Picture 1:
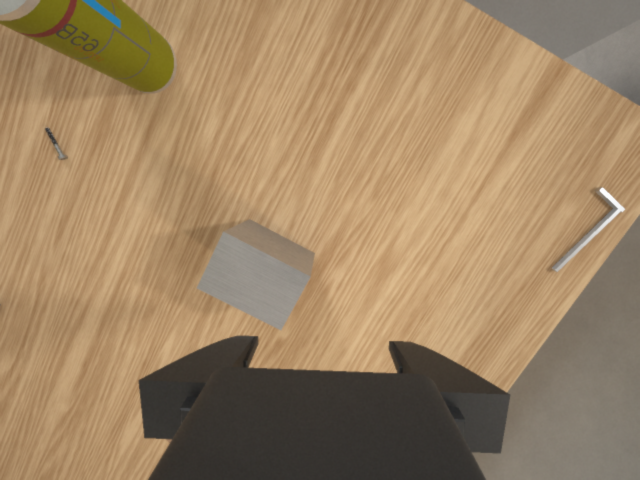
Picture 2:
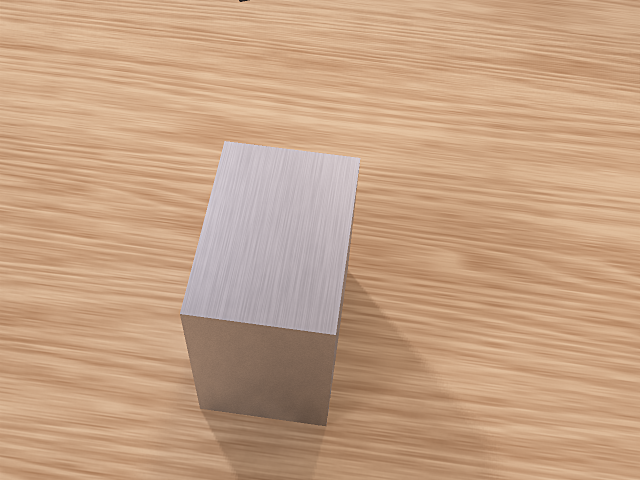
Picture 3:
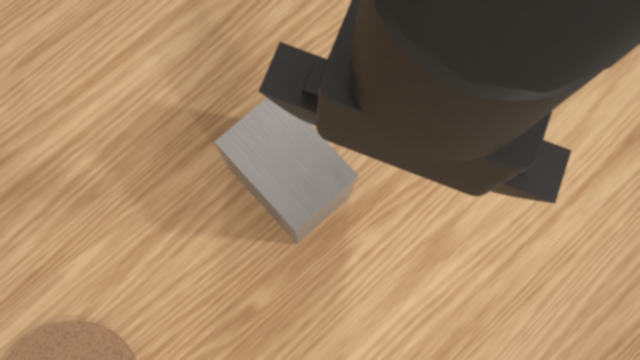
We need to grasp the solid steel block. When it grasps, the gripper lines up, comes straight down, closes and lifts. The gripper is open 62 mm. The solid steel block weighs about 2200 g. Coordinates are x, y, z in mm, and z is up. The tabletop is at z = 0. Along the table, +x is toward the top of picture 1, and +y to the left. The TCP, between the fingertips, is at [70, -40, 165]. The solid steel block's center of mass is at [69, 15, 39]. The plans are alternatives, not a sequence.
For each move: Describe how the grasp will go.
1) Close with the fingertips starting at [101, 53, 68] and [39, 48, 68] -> It slips out as the fingers close.
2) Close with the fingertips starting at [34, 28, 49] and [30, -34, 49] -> It slips out of the fingers as they lift.
